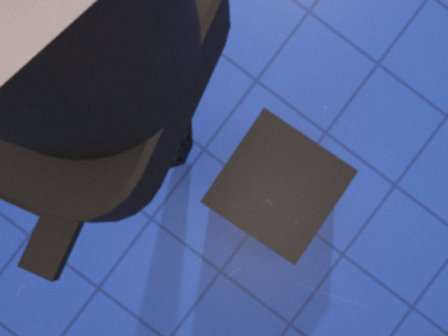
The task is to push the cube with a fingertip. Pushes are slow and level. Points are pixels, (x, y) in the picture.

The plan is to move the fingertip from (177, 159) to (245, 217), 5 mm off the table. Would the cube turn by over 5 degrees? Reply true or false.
true
